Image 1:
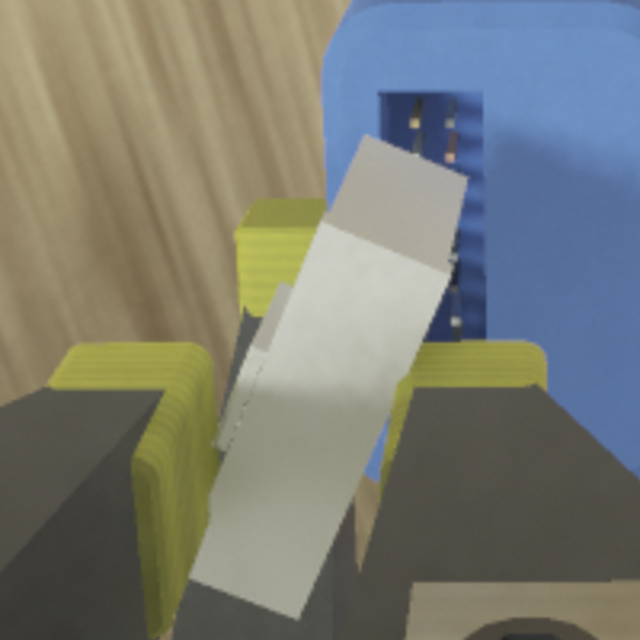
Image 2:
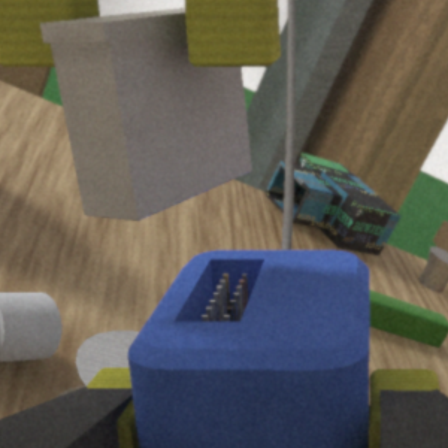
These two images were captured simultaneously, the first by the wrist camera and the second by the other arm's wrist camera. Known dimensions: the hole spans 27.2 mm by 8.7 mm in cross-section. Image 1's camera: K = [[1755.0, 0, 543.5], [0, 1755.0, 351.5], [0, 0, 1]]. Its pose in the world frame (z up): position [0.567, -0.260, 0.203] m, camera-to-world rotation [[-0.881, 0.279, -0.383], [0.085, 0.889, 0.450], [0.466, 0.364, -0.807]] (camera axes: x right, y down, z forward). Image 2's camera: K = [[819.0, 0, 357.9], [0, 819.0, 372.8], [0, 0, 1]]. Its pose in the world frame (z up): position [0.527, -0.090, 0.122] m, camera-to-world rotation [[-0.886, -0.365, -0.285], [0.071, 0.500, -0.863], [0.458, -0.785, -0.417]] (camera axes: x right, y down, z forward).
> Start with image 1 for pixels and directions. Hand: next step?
Swing the held workpiece's back end 2.1° toward the viewer, pivoting on its leading end. Turn it 23.7° anticlockwise, as seen from its back end. Move the held workpiece 5.5 mm to the right and 1.5 mm toward the viewer. Then guide it straight in.
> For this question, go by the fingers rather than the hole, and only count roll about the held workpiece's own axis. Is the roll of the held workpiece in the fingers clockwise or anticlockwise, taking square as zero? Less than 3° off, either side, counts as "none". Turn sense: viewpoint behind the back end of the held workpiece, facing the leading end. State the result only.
Clockwise
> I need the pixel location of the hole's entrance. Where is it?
(434, 246)
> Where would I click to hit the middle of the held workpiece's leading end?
(353, 304)
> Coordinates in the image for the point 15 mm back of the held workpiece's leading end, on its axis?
(325, 383)
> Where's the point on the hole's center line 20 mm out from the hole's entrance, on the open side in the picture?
(420, 330)
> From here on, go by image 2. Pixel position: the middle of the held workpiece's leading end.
(175, 192)
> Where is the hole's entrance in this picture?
(223, 287)
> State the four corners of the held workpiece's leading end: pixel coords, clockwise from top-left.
(84, 216), (204, 168), (252, 172), (138, 222)
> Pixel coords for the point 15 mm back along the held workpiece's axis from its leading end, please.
(158, 78)
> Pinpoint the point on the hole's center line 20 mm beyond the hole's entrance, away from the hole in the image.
(213, 146)
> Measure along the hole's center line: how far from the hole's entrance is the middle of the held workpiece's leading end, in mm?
13.8 mm
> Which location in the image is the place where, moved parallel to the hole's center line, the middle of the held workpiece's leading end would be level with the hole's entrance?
(184, 287)
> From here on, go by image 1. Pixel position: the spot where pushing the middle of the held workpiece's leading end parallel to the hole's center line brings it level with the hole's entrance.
(368, 249)
